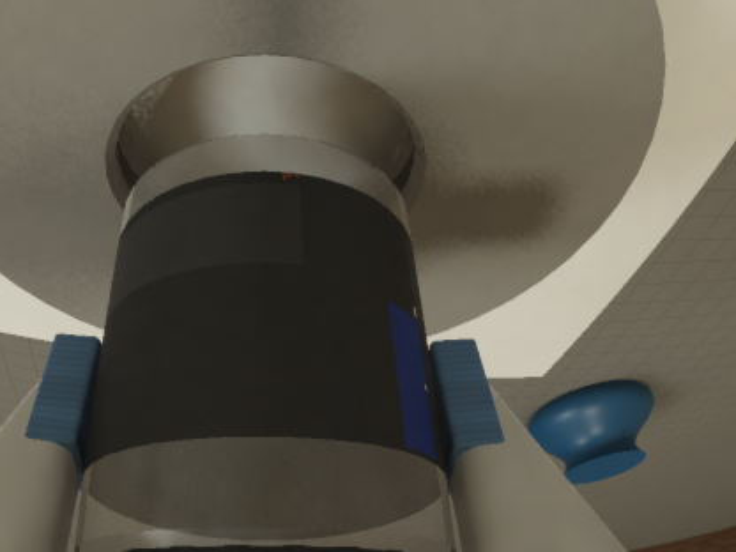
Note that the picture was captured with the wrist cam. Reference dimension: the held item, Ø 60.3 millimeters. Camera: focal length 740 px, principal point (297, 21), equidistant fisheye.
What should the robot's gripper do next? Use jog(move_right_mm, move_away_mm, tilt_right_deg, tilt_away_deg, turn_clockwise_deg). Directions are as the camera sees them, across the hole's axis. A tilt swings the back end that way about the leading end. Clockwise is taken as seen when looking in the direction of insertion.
jog(-0.2, 1.3, 0, 0, 0)

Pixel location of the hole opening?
(265, 179)

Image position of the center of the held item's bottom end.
(265, 226)

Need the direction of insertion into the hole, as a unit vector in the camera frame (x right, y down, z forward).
[-0.02, -0.59, 0.81]

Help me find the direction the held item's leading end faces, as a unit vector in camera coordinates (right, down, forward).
[-0.02, -0.59, 0.81]

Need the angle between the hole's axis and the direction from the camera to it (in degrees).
48.2°

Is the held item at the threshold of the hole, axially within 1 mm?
no

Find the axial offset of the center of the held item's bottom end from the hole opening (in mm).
14.8 mm

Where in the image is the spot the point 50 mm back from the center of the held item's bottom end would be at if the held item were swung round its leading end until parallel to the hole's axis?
(263, 445)

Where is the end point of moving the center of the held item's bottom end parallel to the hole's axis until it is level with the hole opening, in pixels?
(266, 176)
